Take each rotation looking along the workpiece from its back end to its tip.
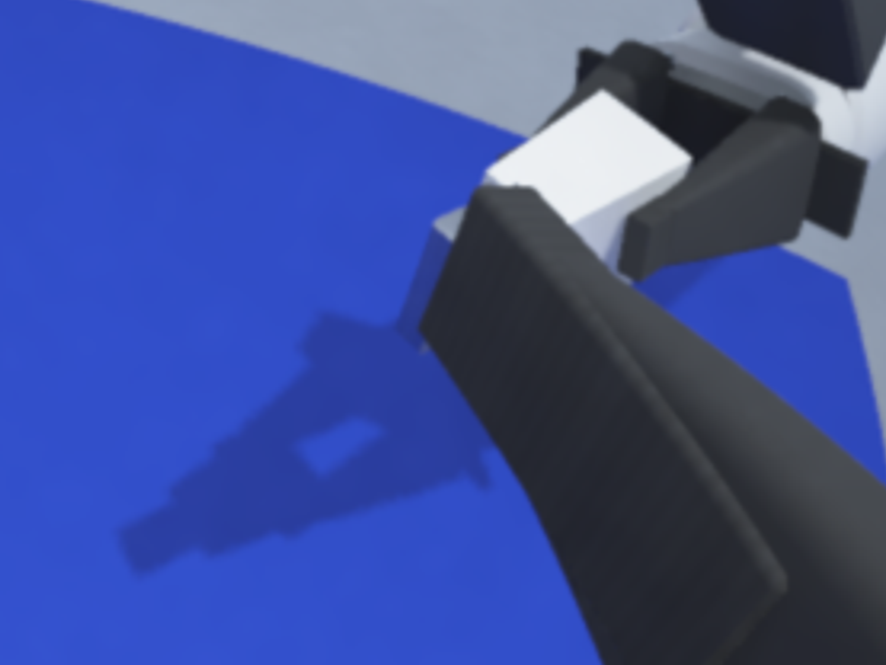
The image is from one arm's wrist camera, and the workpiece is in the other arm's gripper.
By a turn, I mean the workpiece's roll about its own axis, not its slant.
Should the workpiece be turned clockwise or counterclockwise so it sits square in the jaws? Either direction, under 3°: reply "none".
Clockwise
